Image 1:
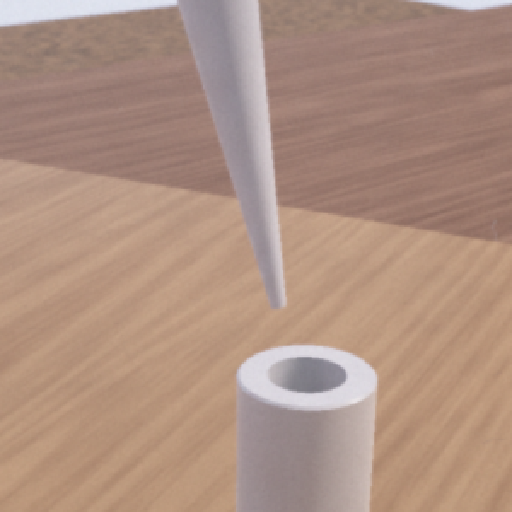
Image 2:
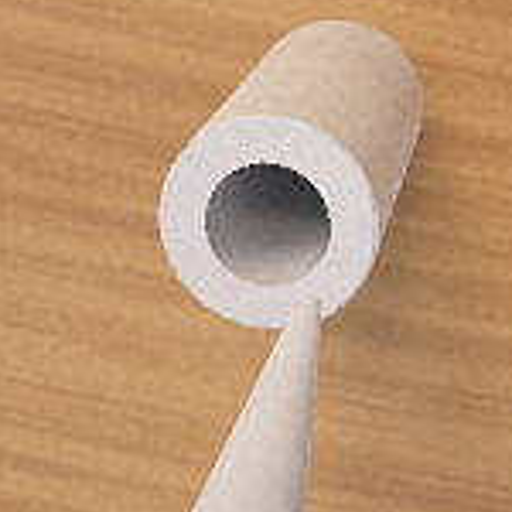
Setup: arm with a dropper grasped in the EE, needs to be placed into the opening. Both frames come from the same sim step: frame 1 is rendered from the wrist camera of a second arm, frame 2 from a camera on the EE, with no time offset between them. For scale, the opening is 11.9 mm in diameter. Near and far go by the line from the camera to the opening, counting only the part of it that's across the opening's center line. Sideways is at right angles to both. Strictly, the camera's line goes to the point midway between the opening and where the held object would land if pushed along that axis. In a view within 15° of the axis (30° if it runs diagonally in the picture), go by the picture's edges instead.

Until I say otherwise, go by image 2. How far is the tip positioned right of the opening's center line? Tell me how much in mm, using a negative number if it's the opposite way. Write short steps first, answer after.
Tip at (310, 304), opening at (267, 225)
Gap along the axis ≈ 12.8 mm
Pushed straight in, it lands at (330, 259)
Its miss has a component of 71.2 px right
Scale that way ≈ 10.91 px/mm
Offset = 71.2 / 10.91 = 6.5 mm
=> 6.5
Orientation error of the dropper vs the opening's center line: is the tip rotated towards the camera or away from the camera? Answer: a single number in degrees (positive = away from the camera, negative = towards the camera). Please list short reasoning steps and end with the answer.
Tip at (310, 304)
20 mm back along its center line: (271, 441)
If it were straight, that would be at (273, 390)
The difference has a component of 48.7 px away from the camera
At about 12.01 px/mm, that's 48.7 / 12.01 = 4.1 mm
Its rear end leans asin(4.1 / 20) = 12° that way, so its tip points towards the camera
=> -12
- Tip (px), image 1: (278, 306)
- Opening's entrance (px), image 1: (307, 374)
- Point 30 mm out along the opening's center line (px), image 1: (313, 176)
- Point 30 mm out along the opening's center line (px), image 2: (203, 336)
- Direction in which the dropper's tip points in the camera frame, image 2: [0.00, -0.36, 0.93]
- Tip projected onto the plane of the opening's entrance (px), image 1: (276, 388)
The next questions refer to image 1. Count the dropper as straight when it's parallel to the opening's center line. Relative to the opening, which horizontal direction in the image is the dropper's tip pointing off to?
Right
